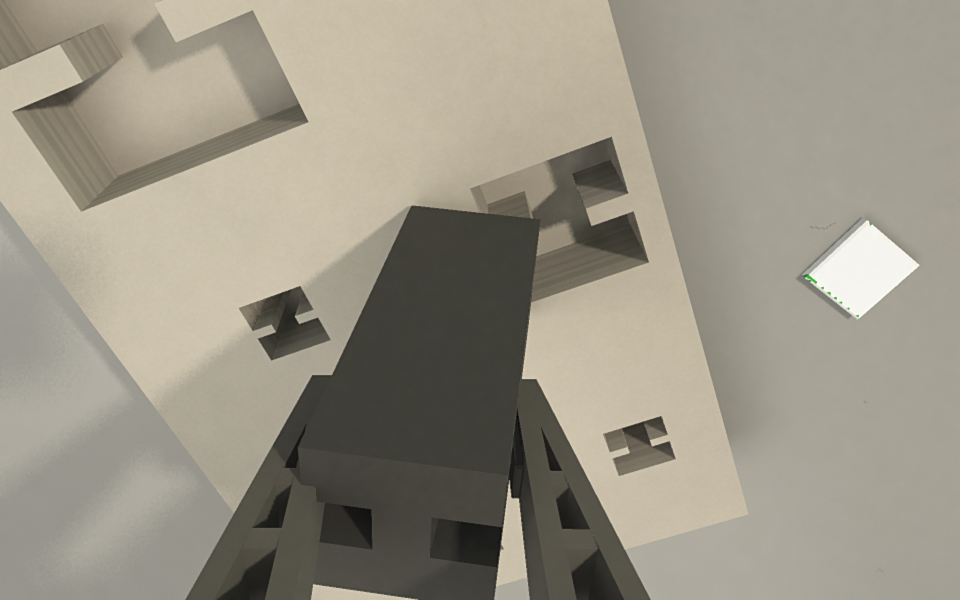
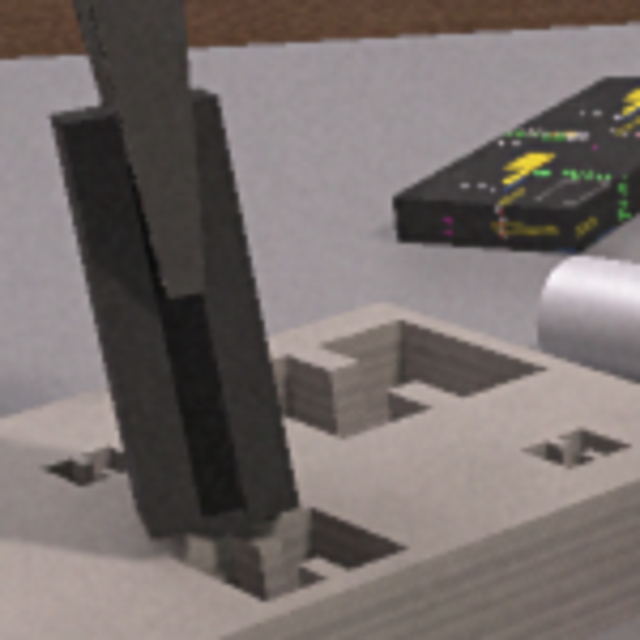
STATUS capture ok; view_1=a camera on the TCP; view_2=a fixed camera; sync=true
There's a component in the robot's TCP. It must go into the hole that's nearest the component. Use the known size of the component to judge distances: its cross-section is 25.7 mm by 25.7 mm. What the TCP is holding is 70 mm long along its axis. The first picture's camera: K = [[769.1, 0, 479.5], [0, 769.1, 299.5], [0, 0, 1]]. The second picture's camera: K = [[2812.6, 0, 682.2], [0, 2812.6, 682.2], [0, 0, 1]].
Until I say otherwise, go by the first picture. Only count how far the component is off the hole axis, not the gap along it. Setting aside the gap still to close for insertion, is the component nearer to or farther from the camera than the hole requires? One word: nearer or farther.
farther
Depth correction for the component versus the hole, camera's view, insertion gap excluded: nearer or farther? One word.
nearer
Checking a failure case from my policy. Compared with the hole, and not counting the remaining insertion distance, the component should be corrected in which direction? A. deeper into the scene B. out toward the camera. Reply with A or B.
B
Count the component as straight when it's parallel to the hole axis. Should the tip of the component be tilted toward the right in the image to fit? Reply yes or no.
no
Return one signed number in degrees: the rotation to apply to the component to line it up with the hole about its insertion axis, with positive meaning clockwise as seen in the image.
-24
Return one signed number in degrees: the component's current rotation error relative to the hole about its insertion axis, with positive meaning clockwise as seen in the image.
24
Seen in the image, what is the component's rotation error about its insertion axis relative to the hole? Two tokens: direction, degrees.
clockwise 24
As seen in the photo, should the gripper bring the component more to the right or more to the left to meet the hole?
It should bring it more to the right.
